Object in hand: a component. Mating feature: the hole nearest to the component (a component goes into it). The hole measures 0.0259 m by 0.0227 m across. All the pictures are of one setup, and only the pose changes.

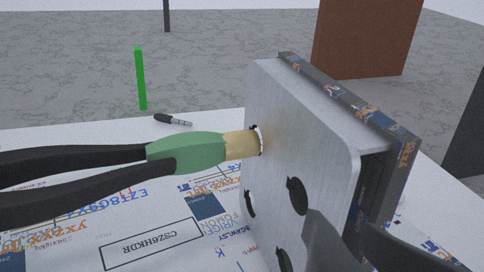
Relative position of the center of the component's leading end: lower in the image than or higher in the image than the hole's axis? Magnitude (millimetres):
lower, 1.8 mm
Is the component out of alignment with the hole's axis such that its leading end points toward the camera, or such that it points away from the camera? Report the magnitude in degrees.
0°
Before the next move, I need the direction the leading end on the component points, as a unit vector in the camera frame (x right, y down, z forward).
[0.94, -0.14, 0.33]
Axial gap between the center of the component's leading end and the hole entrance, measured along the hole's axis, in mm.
0.2 mm

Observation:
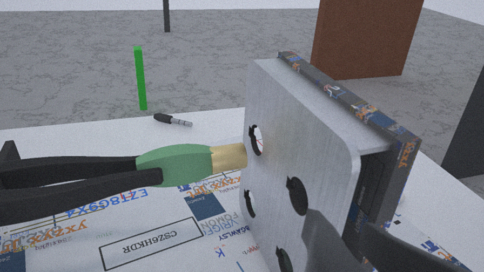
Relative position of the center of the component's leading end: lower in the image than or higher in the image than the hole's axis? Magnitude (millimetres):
lower, 9.5 mm
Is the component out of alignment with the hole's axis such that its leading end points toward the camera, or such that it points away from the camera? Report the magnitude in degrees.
toward, 5°
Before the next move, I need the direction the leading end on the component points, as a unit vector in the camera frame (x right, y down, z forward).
[0.96, -0.14, 0.24]
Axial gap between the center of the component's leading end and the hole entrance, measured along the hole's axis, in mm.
6.8 mm

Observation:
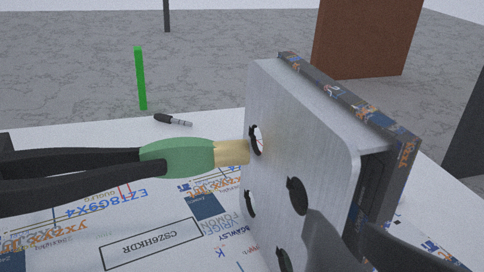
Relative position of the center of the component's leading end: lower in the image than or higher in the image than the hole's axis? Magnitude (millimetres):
lower, 7.4 mm
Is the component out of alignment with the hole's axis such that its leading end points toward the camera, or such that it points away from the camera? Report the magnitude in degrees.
toward, 8°
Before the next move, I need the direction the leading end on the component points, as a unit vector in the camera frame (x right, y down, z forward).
[0.98, -0.08, 0.18]
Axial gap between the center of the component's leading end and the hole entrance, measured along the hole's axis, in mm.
4.2 mm

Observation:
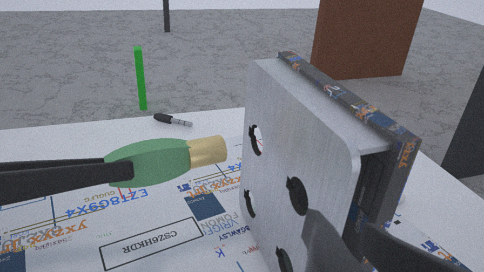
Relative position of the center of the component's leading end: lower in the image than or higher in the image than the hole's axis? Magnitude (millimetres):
lower, 1.9 mm
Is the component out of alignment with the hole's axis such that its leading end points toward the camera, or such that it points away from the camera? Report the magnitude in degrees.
away, 3°
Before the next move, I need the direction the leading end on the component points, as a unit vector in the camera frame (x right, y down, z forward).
[0.91, -0.18, 0.38]
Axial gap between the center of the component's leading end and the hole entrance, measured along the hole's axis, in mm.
26.0 mm

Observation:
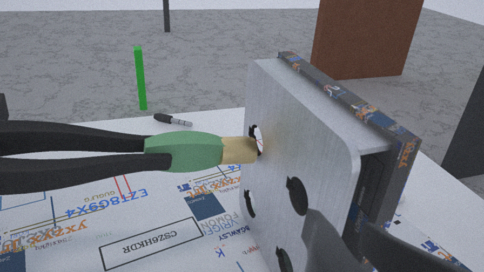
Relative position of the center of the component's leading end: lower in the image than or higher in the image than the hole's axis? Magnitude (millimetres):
lower, 7.1 mm
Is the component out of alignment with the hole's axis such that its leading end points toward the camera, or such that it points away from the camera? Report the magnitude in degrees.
away, 2°
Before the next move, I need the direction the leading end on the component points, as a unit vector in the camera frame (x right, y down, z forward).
[0.93, -0.01, 0.36]
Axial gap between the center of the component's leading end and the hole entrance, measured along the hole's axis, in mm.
1.8 mm

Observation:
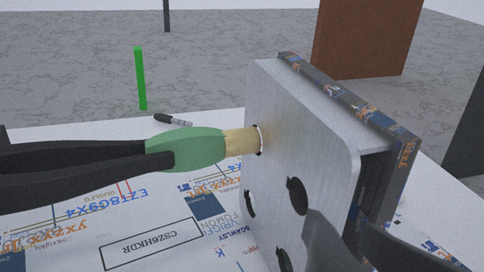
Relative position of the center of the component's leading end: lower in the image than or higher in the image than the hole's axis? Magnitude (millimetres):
higher, 0.6 mm
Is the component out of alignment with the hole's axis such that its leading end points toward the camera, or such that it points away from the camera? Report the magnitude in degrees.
0°
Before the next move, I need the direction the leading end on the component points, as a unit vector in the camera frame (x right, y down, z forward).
[0.93, -0.13, 0.33]
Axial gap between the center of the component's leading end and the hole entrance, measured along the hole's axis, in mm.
0.2 mm
